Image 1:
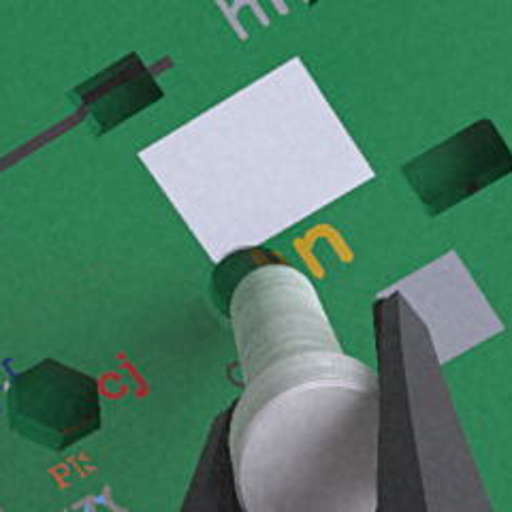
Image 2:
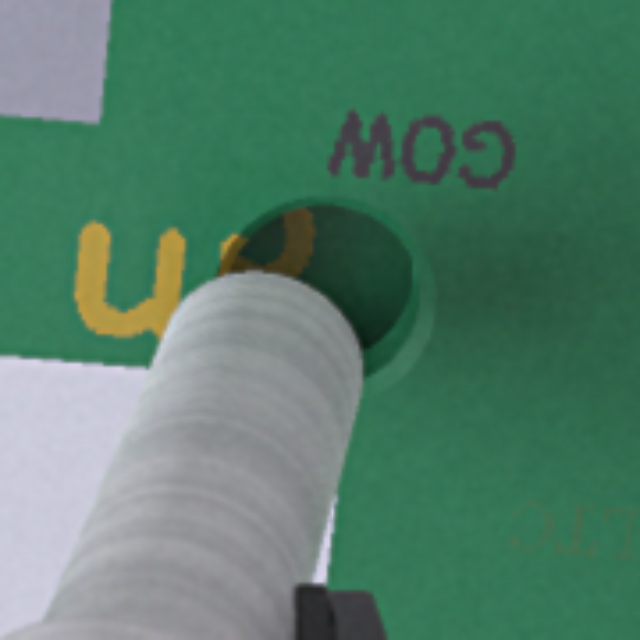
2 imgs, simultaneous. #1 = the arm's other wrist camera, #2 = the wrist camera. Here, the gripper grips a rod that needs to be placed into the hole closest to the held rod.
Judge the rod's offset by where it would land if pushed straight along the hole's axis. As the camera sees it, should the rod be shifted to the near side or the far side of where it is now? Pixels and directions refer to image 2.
the far side
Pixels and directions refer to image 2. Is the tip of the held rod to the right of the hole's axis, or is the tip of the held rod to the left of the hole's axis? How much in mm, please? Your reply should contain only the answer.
Left, 4.6 mm
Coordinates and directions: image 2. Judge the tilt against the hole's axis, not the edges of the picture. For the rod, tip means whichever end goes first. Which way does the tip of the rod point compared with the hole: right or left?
Right
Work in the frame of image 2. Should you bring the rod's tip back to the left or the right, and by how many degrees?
The left, 12.5°
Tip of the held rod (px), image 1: [274, 308]
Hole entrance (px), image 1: [250, 289]
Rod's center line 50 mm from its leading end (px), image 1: [323, 462]
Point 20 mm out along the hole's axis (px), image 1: [243, 357]
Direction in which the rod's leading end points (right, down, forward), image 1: [-0.14, -0.05, 0.99]
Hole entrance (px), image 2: [323, 303]
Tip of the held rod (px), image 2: [261, 366]
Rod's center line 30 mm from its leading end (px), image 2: [172, 631]
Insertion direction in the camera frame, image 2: [0.00, -0.20, 0.98]
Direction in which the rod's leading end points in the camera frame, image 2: [0.21, -0.25, 0.95]
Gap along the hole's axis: 10.9 mm
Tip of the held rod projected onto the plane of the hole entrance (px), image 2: [252, 298]
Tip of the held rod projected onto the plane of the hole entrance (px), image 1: [276, 274]
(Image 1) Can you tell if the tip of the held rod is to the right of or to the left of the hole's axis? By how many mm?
Right, 3.7 mm
